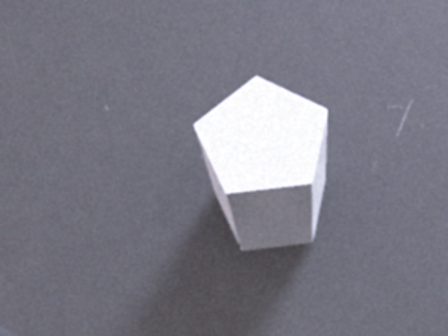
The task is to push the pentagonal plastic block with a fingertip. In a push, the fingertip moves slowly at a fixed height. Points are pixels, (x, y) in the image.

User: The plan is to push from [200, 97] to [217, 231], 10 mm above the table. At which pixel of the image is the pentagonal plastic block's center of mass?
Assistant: [268, 172]

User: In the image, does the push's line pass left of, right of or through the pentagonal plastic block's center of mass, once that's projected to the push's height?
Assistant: Left of it

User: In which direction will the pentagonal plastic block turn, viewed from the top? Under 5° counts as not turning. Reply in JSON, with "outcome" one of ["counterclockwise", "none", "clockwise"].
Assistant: {"outcome": "counterclockwise"}
